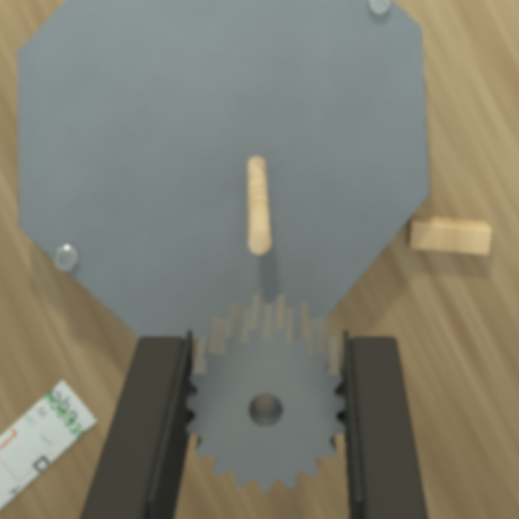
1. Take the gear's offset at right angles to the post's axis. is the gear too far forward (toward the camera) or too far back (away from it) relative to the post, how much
too far back, 2 mm
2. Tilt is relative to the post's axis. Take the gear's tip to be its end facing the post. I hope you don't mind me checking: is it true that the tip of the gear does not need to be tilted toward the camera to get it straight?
Yes
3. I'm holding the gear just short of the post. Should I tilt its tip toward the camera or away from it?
Away from the camera.
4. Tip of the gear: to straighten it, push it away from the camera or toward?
Away
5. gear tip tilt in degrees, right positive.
5.5
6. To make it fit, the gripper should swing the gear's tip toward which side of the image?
Left
